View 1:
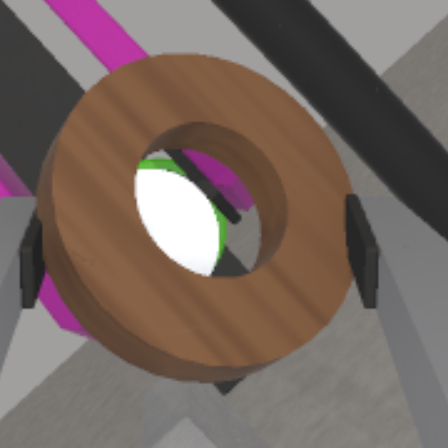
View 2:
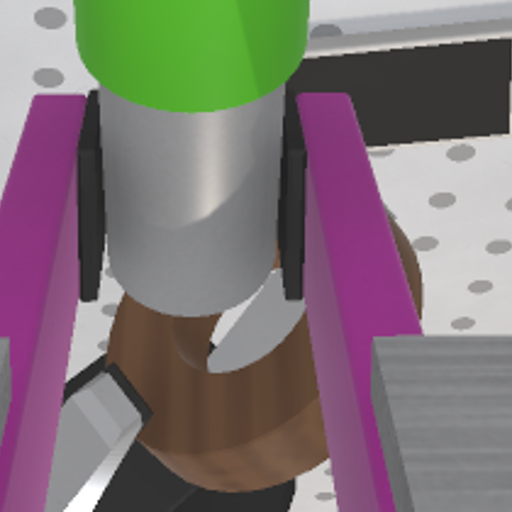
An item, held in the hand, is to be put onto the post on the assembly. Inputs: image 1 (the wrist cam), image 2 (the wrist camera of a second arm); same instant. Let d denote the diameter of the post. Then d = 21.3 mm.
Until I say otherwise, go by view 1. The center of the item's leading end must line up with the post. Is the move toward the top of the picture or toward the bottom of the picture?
Down
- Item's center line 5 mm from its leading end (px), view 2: (261,317)
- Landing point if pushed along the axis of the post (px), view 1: (190,217)
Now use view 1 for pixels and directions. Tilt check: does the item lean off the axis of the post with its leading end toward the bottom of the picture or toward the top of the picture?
Down
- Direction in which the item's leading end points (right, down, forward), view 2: [-0.53, -0.70, -0.48]
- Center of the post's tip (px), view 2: (191,247)
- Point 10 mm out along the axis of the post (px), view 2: (191,297)
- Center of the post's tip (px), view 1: (150,239)
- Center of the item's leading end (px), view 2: (242,296)
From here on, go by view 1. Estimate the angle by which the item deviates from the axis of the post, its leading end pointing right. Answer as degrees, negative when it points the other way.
-22.0
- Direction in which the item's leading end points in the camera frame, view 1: [-0.37, 0.51, 0.77]
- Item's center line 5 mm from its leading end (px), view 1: (202,207)
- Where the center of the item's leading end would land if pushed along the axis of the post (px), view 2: (244,236)
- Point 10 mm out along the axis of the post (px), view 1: (146,243)
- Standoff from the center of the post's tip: 0.0121 m
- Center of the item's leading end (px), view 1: (189,220)
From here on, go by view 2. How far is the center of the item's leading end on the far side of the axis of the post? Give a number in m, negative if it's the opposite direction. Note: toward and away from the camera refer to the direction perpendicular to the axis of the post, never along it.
0.0019
